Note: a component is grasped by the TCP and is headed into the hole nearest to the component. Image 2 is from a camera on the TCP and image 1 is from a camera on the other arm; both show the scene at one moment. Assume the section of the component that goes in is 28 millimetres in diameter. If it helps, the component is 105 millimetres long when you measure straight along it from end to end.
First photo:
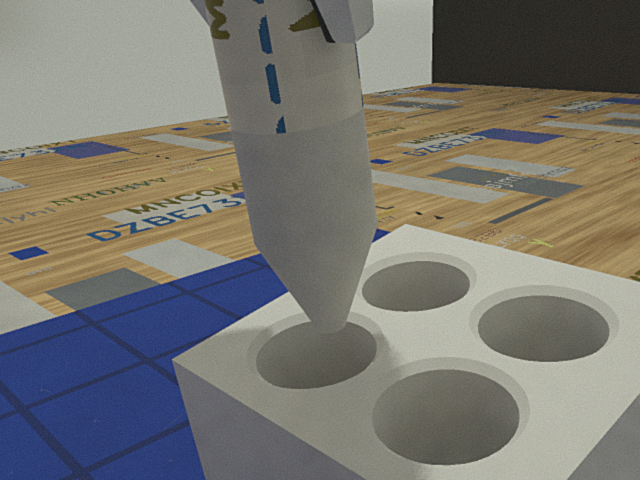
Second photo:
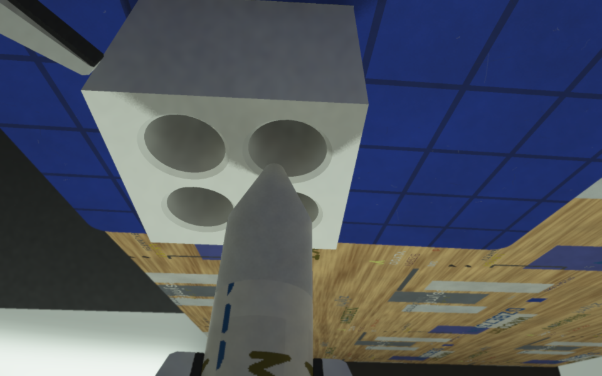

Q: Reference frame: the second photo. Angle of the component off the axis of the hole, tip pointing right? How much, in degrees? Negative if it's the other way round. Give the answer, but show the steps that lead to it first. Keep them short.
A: Tip at (274, 169)
50 mm back along its center line: (264, 295)
If it were straight, that would be at (264, 295)
The difference has a component of 0.0 px left
At about 3.46 px/mm, that's 0.0 / 3.46 = 0.0 mm
Its back end leans asin(0.0 / 50) = 0° that way
Answer: 0
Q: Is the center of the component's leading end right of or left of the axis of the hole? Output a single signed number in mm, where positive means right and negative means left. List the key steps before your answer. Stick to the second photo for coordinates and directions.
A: Tip at (274, 169), hole at (287, 154)
Gap along the axis ≈ 6.2 mm
Pushed straight in, it lands at (275, 157)
Its miss has a component of 11.7 px left
Scale that way ≈ 2.62 px/mm
Offset = 11.7 / 2.62 = 4.5 mm
Answer: -4.5
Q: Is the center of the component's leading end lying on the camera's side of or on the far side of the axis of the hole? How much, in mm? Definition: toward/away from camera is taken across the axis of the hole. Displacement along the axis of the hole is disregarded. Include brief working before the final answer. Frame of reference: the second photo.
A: The second photo: tip at (274, 169), hole at (287, 154)
The first photo: tip at (330, 325), hole at (314, 345)
Let g be the gap along the axis, d the offset away from the second photo's camera, and s the offset to the right in the second photo
s ≈ -4.4 mm
In the second photo it looks 6.1 mm out along the axis: 0.7 g + 0.71 d + 0.02 s = 6.1
In the first photo it looks 4.6 mm across the axis (right is positive): 0.81 d - 0.59 s = 4.6
Solving: g = 6.3 mm, d = 2.5 mm
Answer: far side, 2.5 mm
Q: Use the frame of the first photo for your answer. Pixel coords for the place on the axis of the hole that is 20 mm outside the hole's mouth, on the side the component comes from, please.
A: (302, 274)
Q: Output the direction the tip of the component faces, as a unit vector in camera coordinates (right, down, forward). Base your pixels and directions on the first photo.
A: [0.14, 0.90, 0.41]
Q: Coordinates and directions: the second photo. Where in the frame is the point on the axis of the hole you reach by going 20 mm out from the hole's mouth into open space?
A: (285, 194)
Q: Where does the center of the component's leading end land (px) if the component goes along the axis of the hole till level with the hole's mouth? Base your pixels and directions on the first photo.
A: (334, 347)
